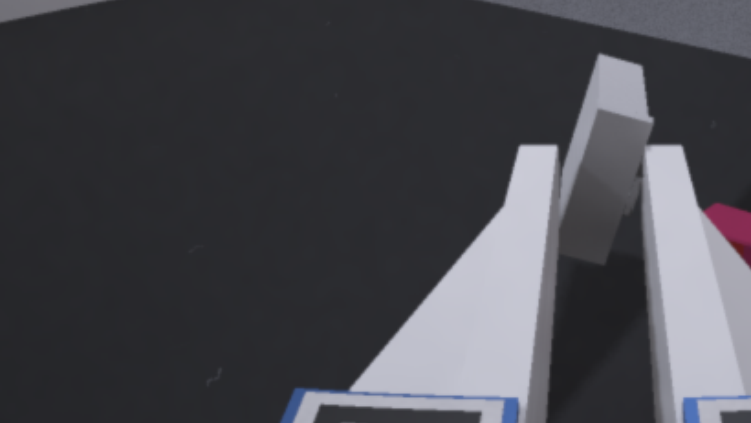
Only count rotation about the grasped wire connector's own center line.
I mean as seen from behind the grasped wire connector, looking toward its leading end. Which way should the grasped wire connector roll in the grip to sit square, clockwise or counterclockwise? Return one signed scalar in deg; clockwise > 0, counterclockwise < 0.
-17

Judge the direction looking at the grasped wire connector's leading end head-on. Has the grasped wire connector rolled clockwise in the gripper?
no

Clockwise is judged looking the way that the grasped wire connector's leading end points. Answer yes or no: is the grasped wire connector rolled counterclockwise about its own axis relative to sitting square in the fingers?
no
